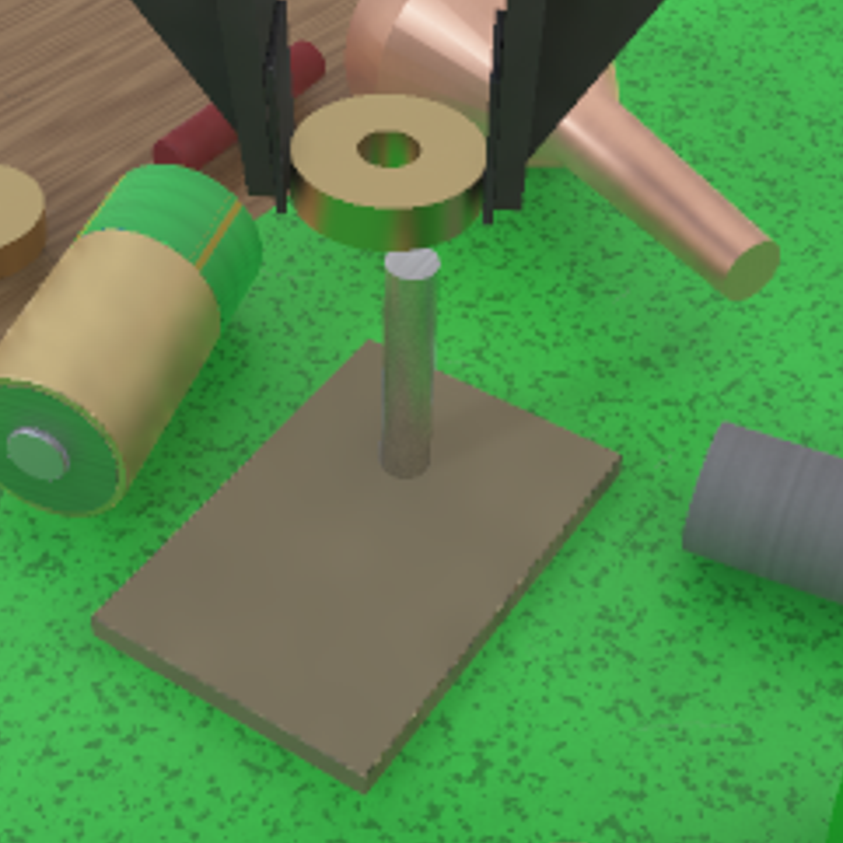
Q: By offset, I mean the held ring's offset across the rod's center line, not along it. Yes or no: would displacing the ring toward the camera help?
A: No
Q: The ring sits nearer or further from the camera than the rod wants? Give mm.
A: Nearer, 2 mm.
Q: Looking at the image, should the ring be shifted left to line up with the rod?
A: No
